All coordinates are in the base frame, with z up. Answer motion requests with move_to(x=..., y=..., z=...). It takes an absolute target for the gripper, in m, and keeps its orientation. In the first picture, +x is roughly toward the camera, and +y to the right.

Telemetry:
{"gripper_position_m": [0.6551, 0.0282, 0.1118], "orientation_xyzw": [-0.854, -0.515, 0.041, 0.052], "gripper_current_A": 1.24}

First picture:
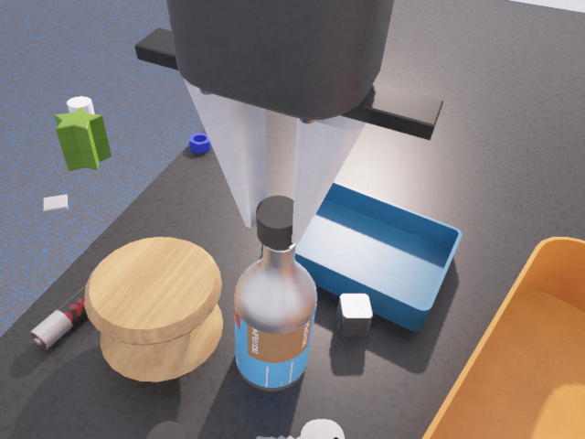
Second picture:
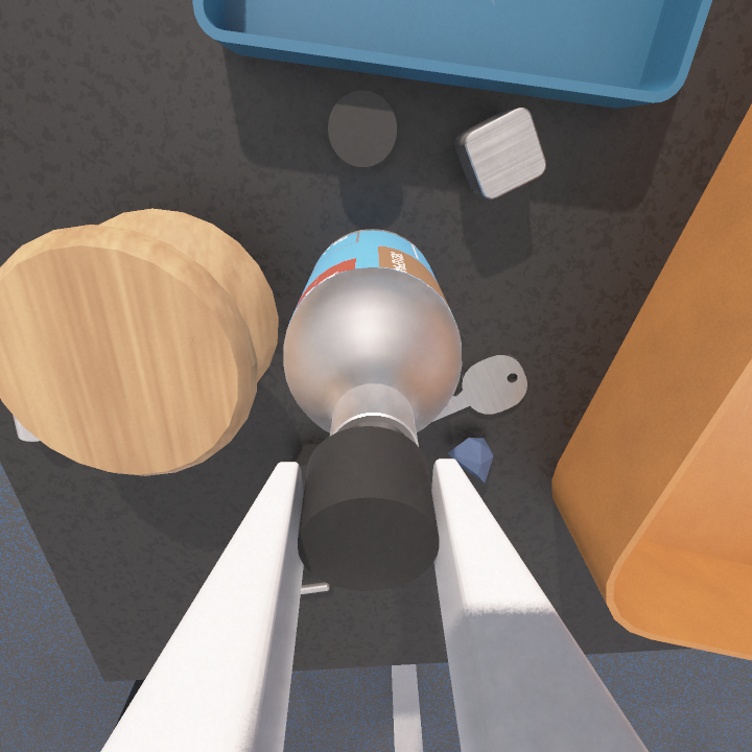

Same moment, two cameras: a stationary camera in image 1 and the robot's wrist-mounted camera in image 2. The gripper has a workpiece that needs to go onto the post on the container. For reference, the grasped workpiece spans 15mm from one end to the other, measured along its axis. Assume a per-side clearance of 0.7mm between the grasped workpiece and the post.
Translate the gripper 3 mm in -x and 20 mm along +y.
move_to(x=0.6521, y=0.0482, z=0.1118)
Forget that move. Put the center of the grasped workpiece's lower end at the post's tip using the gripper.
move_to(x=0.6551, y=0.0294, z=0.1072)
